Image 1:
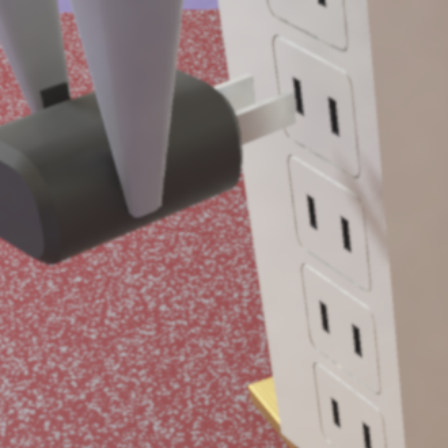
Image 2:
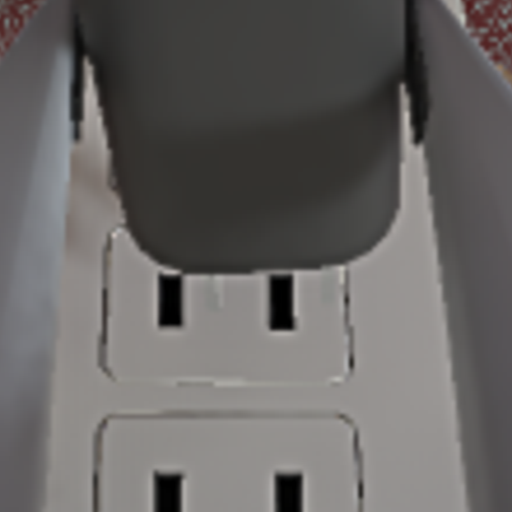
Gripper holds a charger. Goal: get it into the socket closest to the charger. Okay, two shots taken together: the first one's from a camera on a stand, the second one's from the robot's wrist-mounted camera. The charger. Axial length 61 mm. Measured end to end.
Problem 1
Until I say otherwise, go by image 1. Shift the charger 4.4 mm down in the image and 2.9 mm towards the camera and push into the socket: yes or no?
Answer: No. Tilt the charger's tail end 7° away from the camera, pivoting on its tip. Then make that move, and guide it straight in.
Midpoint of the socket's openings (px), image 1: (315, 106)
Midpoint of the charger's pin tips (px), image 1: (273, 97)
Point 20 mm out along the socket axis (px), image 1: (230, 138)
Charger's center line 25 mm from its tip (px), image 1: (171, 138)
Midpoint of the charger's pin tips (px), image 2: (270, 286)
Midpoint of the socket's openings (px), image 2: (226, 301)
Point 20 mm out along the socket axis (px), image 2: (233, 192)
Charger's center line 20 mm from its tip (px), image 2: (260, 177)
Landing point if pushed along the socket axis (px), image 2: (266, 320)
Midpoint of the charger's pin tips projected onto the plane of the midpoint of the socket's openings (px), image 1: (301, 87)

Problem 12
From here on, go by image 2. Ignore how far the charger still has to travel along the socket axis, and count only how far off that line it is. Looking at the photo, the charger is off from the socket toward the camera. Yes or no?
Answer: Yes

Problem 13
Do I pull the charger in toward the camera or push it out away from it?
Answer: Push it out away from the camera, 2.1 mm.

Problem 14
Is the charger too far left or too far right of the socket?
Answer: right
